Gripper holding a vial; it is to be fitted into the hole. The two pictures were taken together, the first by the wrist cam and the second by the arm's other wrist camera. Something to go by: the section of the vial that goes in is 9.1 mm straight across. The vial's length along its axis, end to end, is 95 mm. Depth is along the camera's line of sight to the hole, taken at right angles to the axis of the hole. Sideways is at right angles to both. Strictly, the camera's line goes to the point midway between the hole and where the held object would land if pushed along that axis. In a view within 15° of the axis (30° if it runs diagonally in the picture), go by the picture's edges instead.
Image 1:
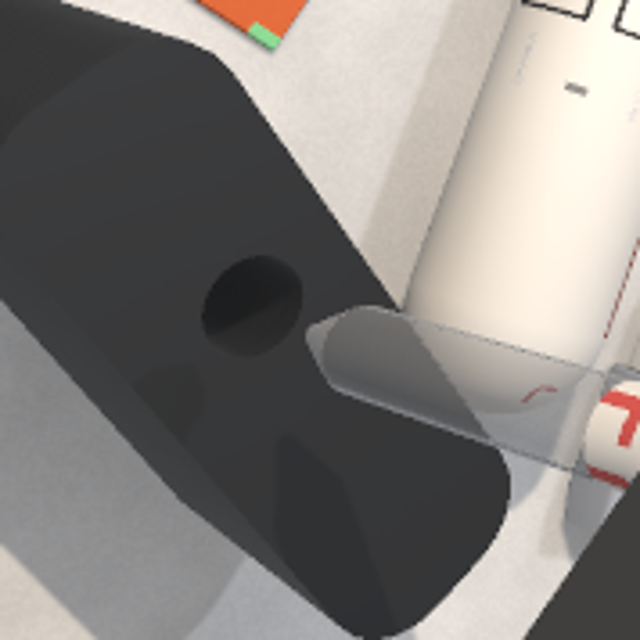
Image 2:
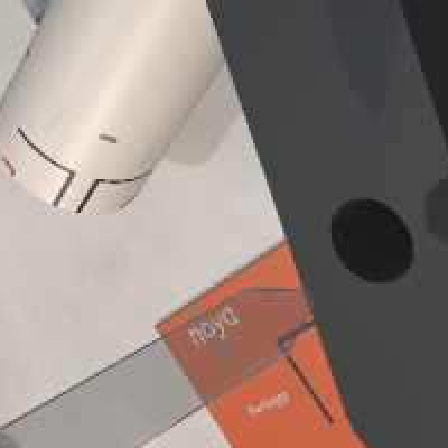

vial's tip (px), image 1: (314, 335)
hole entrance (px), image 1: (253, 306)
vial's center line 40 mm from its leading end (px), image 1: (570, 416)
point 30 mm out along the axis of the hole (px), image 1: (393, 383)
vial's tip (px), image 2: (307, 297)
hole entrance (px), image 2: (371, 240)
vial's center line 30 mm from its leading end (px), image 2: (130, 402)
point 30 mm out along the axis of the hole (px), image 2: (233, 330)
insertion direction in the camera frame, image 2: [0.73, -0.29, 0.62]
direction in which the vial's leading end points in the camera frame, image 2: [0.79, -0.32, 0.52]
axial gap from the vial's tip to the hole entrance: 15.7 mm
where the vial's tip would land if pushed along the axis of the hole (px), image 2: (375, 252)
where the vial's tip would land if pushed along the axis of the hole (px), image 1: (246, 297)
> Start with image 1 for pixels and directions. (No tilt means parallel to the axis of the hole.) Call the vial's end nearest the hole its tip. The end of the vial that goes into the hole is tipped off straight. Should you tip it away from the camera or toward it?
away
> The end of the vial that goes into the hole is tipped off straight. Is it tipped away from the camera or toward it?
toward
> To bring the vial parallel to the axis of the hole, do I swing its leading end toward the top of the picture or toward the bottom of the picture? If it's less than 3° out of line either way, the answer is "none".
up
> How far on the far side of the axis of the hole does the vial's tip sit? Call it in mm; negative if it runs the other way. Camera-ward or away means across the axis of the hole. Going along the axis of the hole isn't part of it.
-1.5
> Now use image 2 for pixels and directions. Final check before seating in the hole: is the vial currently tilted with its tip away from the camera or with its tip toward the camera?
It is tilted with its tip 6° toward the camera.
